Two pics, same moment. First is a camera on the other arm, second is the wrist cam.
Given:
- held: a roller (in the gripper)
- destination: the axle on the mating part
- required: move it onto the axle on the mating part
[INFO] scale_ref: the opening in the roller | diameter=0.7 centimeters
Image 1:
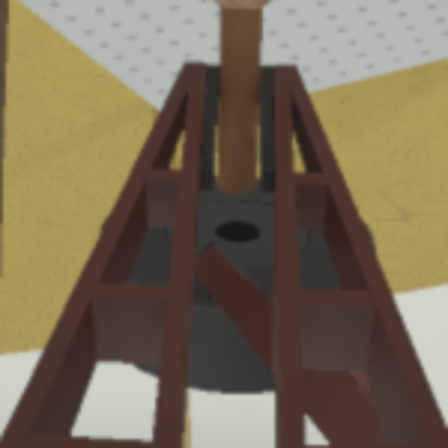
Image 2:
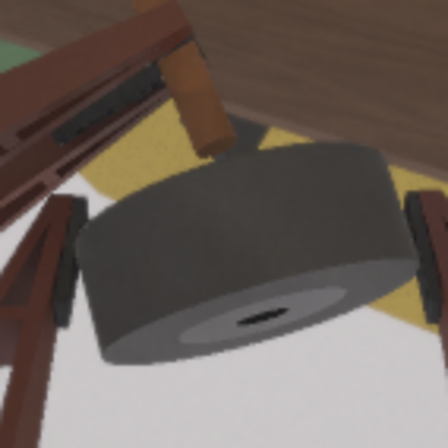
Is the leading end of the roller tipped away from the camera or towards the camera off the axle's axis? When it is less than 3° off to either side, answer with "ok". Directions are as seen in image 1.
Away
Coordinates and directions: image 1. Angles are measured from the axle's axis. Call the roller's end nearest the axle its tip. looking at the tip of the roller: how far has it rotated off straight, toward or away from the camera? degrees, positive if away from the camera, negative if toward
+6.9°
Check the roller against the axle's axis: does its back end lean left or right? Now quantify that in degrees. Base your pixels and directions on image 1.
Left, 0.9°
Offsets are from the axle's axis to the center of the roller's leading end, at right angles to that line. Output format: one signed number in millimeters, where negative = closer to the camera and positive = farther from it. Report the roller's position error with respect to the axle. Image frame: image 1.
-1.3
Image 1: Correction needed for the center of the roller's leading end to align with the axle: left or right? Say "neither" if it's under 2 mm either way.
neither
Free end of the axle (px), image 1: (237, 182)
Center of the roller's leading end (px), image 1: (237, 231)
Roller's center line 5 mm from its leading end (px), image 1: (236, 260)
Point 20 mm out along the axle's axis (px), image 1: (233, 287)
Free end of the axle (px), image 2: (216, 147)
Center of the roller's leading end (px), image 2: (230, 205)
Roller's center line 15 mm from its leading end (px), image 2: (262, 314)
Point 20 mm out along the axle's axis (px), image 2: (275, 283)
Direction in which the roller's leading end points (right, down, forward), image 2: [-0.27, -0.90, 0.34]
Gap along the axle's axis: 8.1 mm
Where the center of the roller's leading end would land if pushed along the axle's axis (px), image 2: (207, 150)
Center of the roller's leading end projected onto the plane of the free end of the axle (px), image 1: (239, 187)
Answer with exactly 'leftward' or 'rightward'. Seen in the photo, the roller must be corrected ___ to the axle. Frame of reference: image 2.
rightward
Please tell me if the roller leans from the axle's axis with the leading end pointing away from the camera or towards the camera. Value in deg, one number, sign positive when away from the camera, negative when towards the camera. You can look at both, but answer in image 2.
-1.2
